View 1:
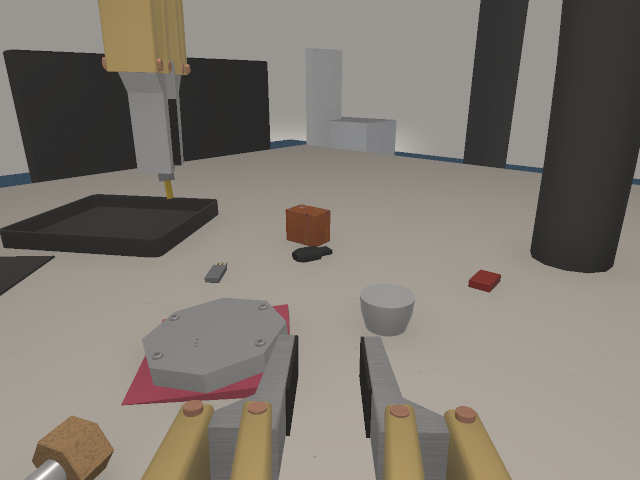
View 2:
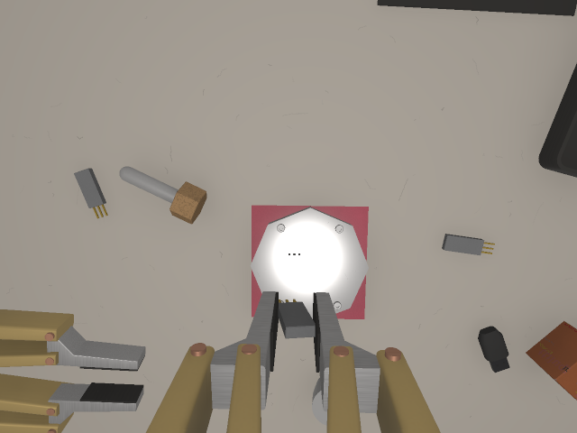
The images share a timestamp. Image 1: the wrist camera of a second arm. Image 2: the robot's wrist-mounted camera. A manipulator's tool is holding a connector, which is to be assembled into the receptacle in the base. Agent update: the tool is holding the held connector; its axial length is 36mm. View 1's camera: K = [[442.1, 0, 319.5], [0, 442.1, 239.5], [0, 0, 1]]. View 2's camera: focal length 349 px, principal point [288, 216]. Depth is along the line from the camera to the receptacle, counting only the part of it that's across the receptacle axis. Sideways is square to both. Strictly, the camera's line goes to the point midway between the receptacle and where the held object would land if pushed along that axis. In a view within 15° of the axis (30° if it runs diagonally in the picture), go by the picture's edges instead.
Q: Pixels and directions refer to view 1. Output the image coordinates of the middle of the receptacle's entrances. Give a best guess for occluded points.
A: [196, 342]
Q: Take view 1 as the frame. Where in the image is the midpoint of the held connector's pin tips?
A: [170, 198]
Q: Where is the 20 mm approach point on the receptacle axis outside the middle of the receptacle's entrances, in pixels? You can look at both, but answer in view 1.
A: [189, 311]
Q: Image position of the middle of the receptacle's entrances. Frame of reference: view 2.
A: [294, 254]
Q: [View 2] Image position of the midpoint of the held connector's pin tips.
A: [286, 300]
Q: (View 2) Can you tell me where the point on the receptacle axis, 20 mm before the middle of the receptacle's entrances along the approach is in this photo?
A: [293, 261]
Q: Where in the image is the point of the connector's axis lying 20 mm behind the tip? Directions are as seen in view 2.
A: [293, 316]
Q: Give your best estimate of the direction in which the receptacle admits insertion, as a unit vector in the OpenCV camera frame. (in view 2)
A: [0.03, -0.11, 0.99]
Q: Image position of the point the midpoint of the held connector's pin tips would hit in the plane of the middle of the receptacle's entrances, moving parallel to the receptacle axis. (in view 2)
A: [290, 259]
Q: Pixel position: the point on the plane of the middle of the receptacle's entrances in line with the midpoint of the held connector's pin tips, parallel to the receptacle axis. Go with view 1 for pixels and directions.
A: [201, 344]
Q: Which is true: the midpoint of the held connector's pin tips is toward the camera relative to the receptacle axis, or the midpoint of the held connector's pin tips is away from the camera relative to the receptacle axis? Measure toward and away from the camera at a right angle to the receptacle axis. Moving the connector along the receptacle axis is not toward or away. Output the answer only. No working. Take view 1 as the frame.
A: Toward
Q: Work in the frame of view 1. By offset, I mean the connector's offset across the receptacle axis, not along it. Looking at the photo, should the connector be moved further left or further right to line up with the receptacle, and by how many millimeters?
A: Further left, 2.6 mm
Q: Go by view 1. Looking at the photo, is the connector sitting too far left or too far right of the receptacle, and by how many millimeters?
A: Too far right, 2.6 mm
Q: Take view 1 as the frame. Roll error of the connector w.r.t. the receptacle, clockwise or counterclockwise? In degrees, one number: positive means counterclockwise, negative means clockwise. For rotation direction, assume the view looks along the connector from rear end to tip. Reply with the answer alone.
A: 0
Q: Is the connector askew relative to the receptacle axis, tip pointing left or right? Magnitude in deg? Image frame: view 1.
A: Left, 2 degrees
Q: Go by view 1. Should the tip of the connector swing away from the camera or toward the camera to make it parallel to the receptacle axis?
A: Away
